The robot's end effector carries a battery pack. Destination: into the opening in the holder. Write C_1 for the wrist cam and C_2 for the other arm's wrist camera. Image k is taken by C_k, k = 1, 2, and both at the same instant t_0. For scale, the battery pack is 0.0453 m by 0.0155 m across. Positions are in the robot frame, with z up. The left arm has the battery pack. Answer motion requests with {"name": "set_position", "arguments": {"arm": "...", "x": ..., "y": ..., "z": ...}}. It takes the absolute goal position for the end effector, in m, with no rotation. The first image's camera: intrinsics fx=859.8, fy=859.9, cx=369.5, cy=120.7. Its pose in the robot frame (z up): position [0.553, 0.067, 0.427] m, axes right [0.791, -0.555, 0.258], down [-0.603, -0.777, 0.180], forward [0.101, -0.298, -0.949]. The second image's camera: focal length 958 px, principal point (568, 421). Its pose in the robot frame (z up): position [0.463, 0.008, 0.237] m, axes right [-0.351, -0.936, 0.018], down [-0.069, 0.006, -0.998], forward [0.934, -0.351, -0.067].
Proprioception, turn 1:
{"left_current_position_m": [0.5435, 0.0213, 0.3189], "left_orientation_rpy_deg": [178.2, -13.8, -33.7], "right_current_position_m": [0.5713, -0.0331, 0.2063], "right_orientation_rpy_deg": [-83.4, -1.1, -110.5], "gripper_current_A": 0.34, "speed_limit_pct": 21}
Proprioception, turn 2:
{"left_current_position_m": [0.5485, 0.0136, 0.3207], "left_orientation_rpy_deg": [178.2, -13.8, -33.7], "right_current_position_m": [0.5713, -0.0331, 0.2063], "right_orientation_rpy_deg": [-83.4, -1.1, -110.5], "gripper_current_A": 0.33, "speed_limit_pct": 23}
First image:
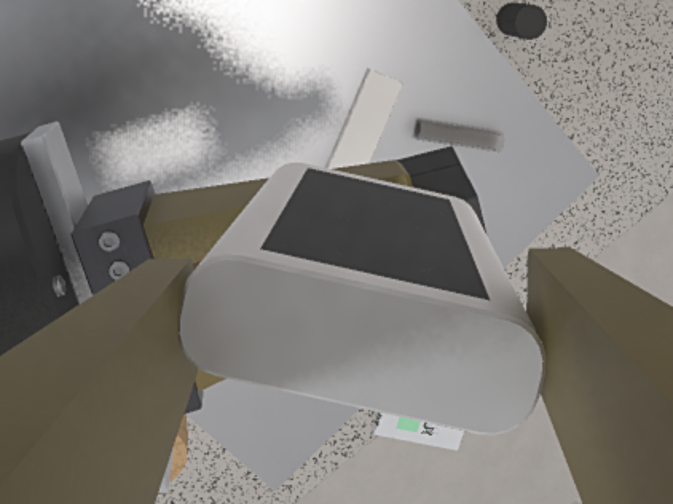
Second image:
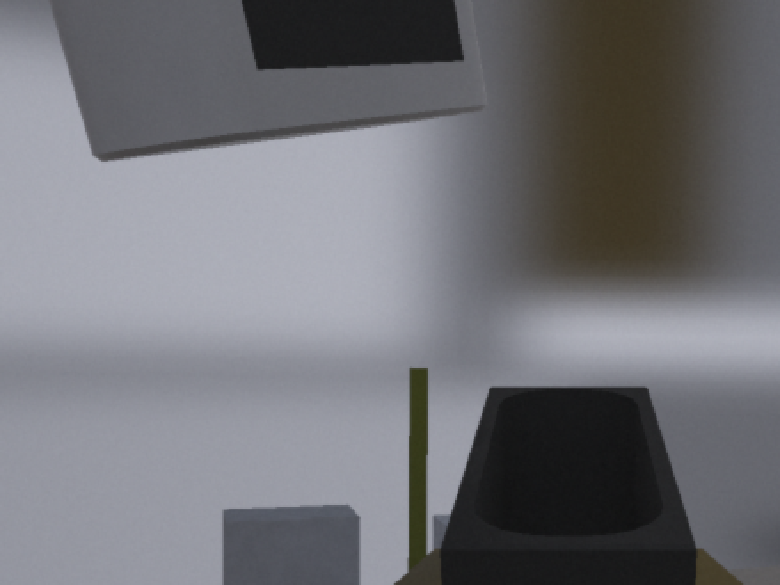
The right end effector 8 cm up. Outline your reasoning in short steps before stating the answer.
Now at [0.5713, -0.0331, 0.2063]
Move by [0.0000, 0.0000, 0.0800]
x: 0.5713 + 0.0000 = 0.5713
y: -0.0331 + 0.0000 = -0.0331
z: 0.2063 + 0.0800 = 0.2863
Answer: {"name": "set_position", "arguments": {"arm": "right", "x": 0.5713, "y": -0.0331, "z": 0.2863}}
